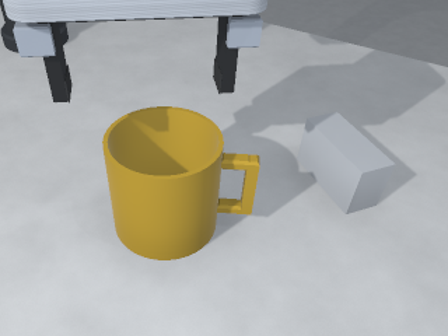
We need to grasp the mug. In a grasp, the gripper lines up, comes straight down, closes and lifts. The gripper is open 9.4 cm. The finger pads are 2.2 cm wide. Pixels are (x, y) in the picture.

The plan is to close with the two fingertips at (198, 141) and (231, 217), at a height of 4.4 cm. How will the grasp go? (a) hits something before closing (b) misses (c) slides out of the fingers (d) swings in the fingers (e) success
e
